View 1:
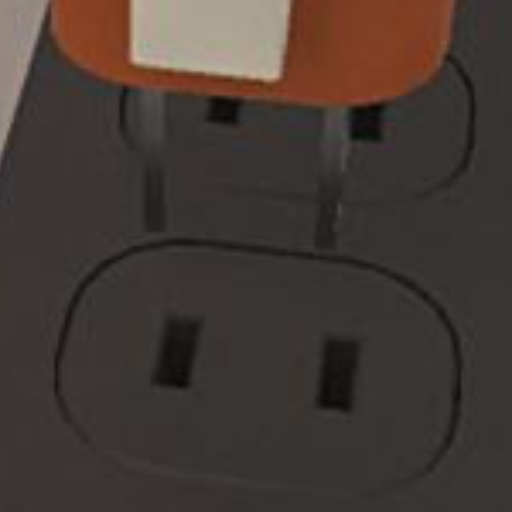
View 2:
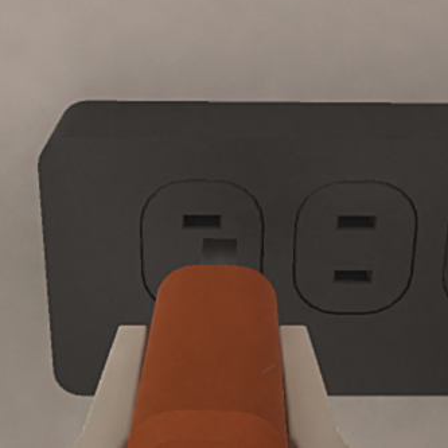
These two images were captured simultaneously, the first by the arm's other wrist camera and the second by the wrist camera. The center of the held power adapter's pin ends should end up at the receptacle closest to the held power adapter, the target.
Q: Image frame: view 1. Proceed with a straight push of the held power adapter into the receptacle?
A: Not yet. Move the held power adapter 2.2 mm right and 3.7 mm towards the camera. Then guide it straight in.
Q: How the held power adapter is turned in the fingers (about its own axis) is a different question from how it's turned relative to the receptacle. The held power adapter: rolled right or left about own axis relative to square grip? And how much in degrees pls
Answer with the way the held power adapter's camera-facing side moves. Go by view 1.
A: 0°
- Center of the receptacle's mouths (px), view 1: (258, 360)
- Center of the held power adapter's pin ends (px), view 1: (243, 214)
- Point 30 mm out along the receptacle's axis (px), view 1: (290, 62)
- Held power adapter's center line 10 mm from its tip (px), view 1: (247, 115)
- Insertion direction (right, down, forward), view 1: [0.00, 0.69, 0.73]
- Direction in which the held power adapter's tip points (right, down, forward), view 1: [0.04, 0.67, 0.74]
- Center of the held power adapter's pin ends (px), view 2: (219, 271)
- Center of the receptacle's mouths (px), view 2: (202, 249)
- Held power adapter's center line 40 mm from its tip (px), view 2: (211, 421)
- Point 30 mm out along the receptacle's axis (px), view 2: (197, 342)
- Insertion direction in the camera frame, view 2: [-0.01, -0.32, 0.95]
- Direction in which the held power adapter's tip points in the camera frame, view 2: [0.01, -0.28, 0.96]
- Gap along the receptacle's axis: 12.0 mm
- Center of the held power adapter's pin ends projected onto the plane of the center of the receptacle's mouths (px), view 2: (219, 239)
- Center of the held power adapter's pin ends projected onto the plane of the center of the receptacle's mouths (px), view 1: (233, 323)
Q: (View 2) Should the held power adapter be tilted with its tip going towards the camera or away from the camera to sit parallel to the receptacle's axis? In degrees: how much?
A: Towards, 2°
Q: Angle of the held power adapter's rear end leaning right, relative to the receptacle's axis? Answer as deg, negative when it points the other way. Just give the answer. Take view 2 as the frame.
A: -1
